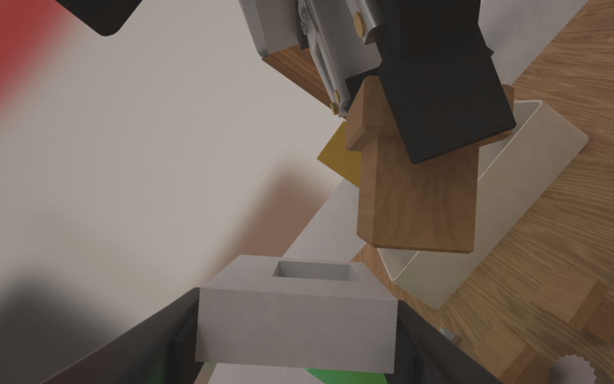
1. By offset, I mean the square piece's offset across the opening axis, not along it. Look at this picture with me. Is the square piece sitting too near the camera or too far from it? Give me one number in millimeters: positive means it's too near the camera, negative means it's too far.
+10 mm
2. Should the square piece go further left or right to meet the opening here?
left
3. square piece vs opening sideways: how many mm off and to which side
24 mm, right
